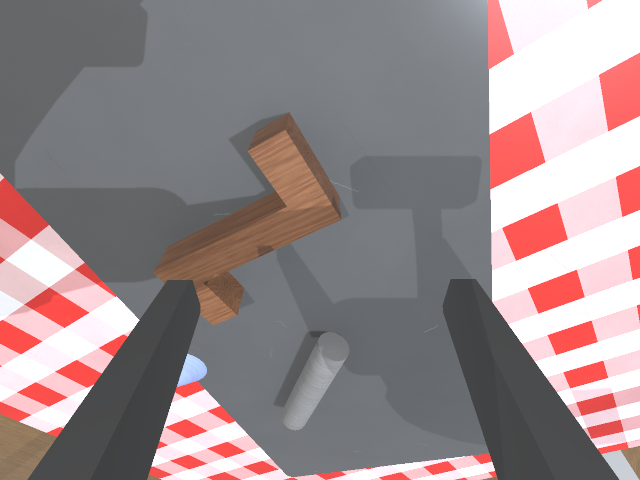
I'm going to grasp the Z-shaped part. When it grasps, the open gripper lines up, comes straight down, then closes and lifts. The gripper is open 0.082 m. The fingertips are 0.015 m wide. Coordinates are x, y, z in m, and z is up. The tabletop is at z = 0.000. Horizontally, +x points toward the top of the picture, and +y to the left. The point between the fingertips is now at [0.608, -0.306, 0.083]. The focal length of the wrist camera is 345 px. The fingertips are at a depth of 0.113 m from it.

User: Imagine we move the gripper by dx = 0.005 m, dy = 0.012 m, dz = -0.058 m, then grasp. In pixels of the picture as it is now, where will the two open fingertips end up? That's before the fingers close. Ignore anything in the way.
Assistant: [204, 193] and [385, 192]

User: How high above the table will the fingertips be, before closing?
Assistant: 0.026 m

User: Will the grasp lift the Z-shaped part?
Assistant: No

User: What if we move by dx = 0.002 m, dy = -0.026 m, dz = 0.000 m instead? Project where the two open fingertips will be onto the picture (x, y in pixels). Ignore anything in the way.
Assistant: [274, 289] and [526, 289]

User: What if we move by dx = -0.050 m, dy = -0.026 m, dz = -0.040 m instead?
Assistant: [291, 306] and [453, 305]

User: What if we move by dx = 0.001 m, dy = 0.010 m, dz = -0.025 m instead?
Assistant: [190, 245] and [402, 244]

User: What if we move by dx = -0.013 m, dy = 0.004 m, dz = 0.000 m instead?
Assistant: [193, 319] and [426, 319]

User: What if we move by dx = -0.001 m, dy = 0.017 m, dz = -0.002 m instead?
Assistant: [148, 289] and [392, 288]

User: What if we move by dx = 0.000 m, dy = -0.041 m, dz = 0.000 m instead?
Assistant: [321, 293] and [571, 292]

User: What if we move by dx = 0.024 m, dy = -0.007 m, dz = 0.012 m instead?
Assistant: [192, 260] and [508, 259]

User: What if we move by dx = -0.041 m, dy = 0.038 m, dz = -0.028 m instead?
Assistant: [149, 311] and [326, 311]
